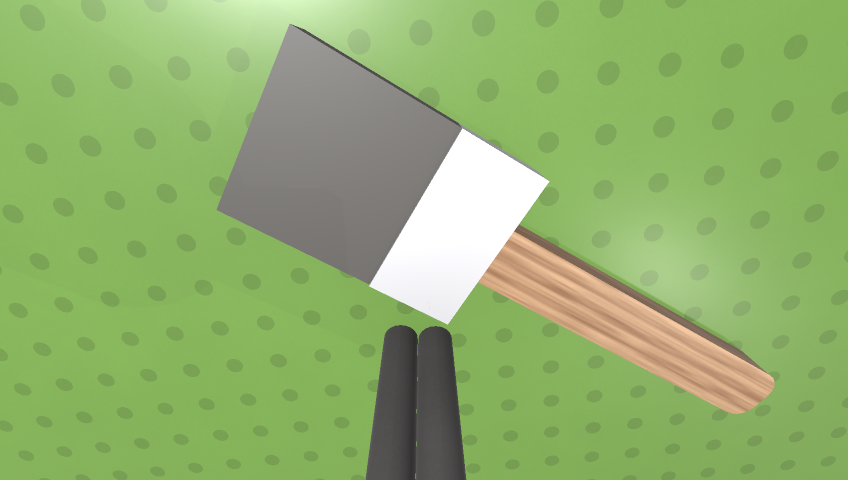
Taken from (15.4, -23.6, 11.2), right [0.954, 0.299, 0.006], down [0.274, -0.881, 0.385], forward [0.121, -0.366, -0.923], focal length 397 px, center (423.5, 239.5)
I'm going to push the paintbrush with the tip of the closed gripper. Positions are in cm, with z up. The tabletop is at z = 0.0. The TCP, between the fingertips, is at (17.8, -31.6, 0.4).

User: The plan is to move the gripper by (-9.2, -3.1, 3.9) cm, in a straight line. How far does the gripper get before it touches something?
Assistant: All the way
